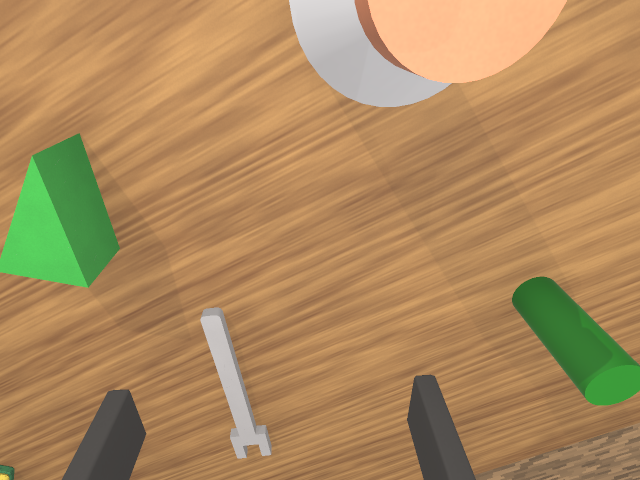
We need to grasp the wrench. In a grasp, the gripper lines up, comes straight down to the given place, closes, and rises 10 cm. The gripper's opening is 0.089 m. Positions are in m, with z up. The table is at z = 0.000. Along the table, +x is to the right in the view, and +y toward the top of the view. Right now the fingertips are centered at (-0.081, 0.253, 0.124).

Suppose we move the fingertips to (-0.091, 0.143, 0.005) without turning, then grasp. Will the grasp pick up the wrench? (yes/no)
no

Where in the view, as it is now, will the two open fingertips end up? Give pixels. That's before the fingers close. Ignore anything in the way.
(219, 364) and (338, 358)
